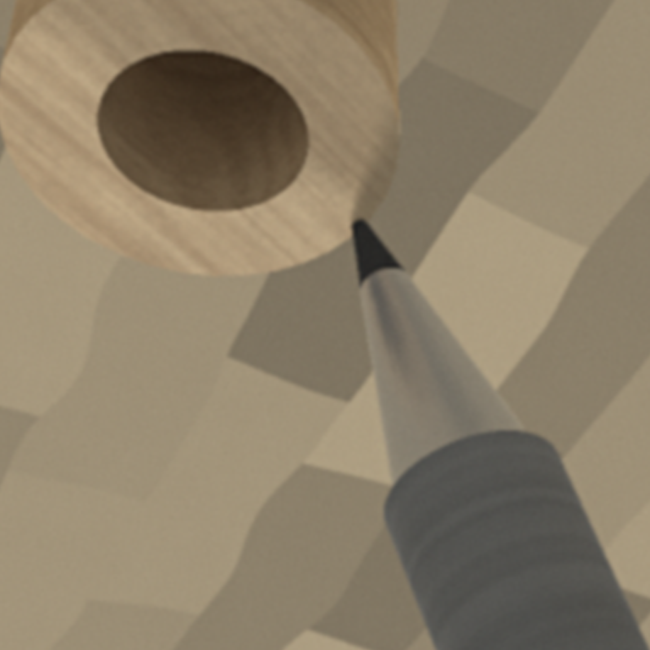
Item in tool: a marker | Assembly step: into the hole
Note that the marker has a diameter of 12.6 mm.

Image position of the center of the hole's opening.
x=204, y=134
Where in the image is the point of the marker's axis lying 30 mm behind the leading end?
x=494, y=538
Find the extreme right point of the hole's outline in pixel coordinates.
x=309, y=144
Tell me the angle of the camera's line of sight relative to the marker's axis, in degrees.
47.7°
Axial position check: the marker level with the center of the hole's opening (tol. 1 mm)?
Yes
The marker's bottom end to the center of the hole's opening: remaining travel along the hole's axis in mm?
0.3 mm
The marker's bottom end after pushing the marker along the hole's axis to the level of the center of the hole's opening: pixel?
x=359, y=222
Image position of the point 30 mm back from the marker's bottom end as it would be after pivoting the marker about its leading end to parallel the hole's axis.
x=358, y=532
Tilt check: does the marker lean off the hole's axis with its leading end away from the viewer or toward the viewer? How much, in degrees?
Toward, 3.5°
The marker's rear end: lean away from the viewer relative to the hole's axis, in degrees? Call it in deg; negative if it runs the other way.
3.5
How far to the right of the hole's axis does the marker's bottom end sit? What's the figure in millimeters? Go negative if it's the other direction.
11.0
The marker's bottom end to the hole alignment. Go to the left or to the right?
Left
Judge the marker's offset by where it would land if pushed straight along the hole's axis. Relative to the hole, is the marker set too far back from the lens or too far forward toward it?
Too far back from the lens, 6.8 mm.
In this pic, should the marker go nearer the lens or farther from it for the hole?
Nearer
